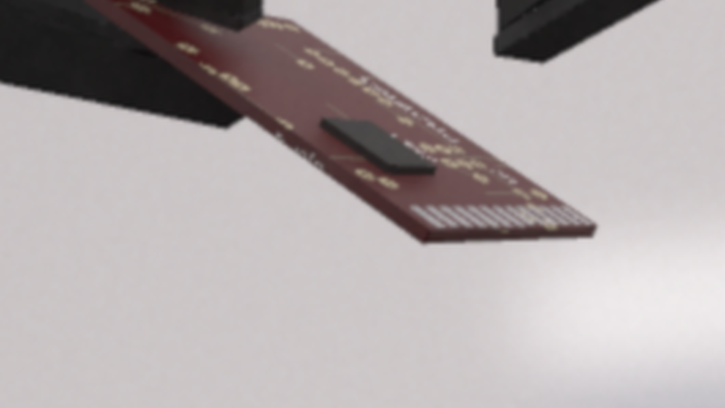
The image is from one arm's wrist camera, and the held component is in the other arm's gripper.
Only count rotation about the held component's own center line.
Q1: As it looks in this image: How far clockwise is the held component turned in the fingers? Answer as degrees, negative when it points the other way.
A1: 18
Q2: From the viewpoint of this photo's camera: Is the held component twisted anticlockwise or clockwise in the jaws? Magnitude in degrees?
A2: Clockwise, 18°
